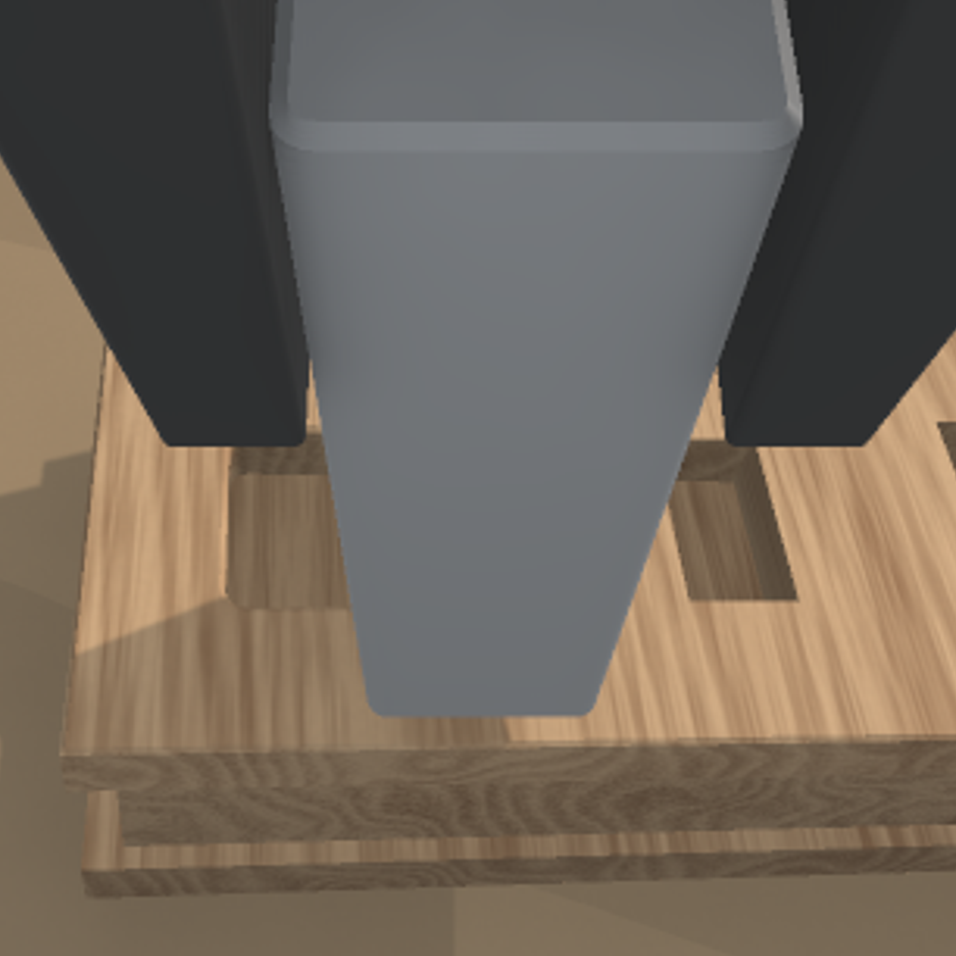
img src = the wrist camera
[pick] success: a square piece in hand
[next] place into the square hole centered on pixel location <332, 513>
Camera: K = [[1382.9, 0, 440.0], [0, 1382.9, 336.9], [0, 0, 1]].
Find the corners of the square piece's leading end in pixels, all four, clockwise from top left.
[380, 514], [576, 514], [587, 710], [375, 710]

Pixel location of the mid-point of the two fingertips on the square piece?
[508, 213]

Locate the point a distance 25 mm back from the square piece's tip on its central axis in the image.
[489, 479]

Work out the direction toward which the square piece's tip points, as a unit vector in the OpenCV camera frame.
[0.00, 0.50, 0.87]

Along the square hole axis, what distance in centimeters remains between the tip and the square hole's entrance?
0.45 cm

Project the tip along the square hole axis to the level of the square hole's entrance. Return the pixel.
[471, 636]

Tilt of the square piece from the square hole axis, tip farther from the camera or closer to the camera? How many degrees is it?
12° farther

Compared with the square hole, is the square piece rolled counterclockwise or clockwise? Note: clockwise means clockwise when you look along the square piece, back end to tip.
Clockwise

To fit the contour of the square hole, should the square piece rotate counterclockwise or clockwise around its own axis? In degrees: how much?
4° counterclockwise

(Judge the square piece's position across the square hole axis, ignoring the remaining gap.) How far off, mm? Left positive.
-13.5 mm

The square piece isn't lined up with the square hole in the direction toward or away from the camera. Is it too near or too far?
Too near

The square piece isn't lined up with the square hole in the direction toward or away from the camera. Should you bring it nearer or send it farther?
Farther

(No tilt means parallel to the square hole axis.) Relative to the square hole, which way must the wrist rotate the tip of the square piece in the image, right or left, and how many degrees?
Left, 5 degrees
